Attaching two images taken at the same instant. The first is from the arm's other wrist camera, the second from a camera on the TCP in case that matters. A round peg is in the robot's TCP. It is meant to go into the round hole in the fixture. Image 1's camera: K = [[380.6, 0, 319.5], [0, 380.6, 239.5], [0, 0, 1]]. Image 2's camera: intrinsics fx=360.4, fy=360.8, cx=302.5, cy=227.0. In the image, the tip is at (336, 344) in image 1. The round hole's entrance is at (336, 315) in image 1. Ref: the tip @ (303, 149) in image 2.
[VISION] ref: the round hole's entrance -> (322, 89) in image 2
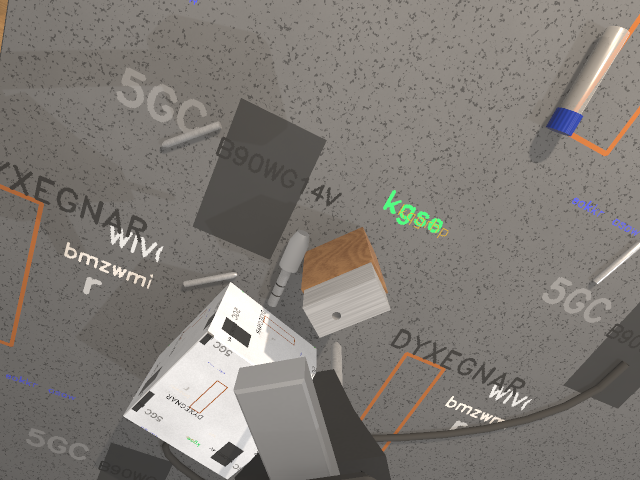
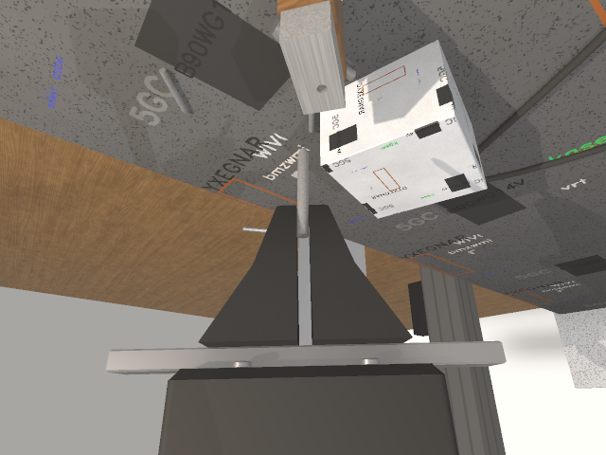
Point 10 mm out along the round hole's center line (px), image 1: (337, 328)
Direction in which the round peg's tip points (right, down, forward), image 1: [0.03, -0.39, 0.92]
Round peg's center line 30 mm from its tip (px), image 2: (302, 221)
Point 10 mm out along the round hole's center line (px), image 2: (322, 107)
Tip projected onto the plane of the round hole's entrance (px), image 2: (304, 88)
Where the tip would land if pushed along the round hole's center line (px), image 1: (333, 302)
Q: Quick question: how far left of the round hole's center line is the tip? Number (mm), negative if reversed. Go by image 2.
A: 7
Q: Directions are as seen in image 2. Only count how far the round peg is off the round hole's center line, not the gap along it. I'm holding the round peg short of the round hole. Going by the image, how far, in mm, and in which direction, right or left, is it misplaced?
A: 7 mm, left
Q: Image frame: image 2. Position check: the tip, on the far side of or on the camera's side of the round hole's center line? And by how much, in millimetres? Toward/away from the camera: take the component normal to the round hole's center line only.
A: 0 mm
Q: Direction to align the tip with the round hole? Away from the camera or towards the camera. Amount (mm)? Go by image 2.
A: 0 mm
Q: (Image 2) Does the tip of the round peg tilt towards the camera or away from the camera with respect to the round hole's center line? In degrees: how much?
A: Towards, 2°
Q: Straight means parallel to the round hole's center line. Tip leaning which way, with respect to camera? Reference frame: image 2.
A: Toward the camera.
